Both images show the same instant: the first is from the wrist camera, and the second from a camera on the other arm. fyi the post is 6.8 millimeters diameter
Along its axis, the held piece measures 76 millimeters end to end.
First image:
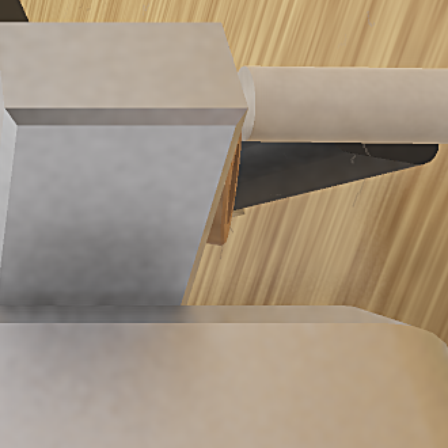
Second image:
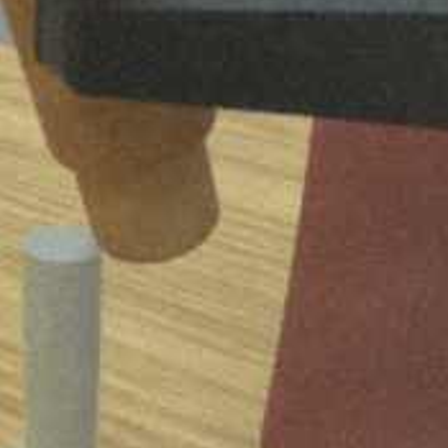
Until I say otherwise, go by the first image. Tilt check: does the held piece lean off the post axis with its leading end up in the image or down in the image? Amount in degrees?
down, 7°
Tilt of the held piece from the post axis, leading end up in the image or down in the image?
down
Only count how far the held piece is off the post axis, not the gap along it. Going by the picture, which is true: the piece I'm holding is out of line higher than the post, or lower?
lower
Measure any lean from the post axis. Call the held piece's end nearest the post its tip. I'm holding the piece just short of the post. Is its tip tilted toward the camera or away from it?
Toward the camera.
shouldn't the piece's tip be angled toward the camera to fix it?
no
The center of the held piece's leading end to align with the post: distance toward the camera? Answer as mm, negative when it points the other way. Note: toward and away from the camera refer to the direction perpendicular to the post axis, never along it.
-3.5
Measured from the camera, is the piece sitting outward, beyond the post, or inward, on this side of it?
Inward
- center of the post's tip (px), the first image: (243, 103)
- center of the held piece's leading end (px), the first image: (233, 183)
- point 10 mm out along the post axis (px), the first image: (133, 102)
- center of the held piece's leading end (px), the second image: (156, 220)
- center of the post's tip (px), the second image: (62, 243)
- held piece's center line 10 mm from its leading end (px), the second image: (132, 128)
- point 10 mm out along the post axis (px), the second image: (63, 131)
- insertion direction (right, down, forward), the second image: [-0.09, 0.84, 0.54]
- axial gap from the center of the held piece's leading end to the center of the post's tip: 2.0 mm
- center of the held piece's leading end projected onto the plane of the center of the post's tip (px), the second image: (155, 242)
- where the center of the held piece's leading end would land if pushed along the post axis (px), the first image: (256, 183)
